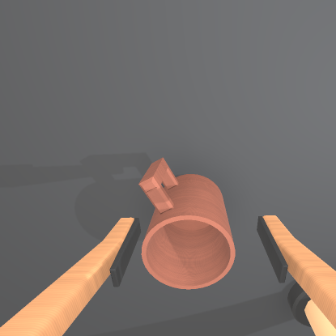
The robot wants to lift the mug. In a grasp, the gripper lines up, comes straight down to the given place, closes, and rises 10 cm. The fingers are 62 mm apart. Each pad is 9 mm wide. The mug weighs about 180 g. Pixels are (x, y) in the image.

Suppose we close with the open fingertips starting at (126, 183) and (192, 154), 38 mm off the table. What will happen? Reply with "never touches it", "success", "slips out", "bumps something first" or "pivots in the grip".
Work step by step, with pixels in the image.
Way in: clear.
The fingers overlap it by 33 mm from their tips.
Width at the pads: 11 mm
Once gripped, the pads press on it head-on.
Weight: about 180 g
Center of mass: (187, 216), 53 mm horizontally from the middle of where it's gripped
The pads can hold that.
Answer: success
